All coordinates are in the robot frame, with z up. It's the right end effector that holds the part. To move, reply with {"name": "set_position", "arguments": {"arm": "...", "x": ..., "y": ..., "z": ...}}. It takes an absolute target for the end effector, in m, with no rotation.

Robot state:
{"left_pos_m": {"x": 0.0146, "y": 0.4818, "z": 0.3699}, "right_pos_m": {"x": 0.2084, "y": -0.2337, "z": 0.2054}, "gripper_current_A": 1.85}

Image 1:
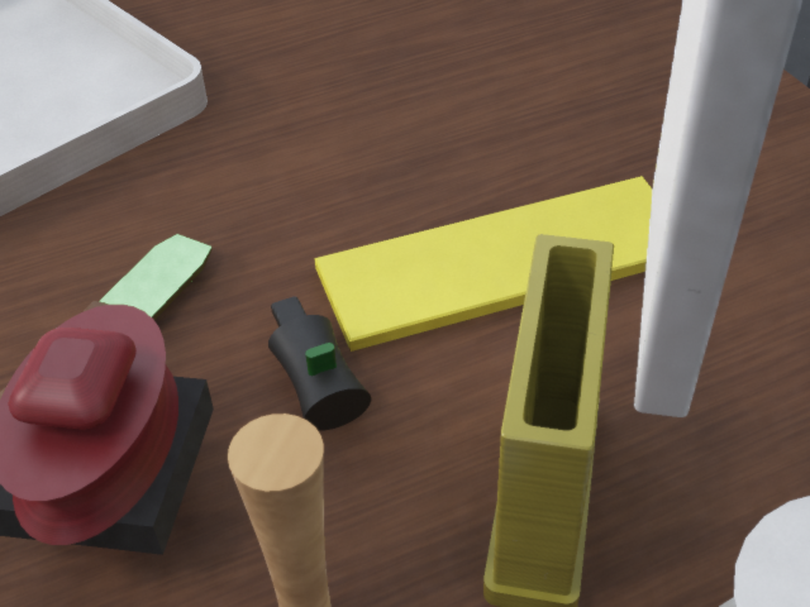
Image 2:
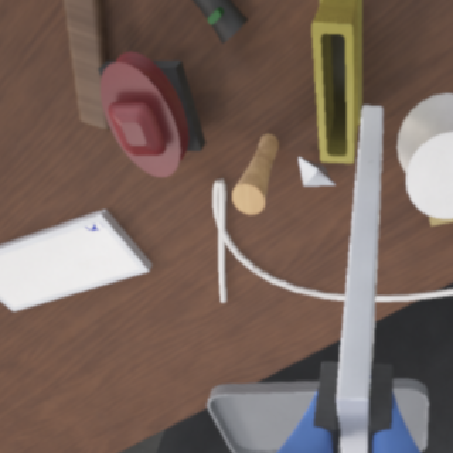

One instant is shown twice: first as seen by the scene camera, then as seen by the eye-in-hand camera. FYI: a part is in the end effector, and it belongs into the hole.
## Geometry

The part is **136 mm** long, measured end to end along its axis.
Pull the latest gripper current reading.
1.85 A

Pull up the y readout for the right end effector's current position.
-0.2337 m
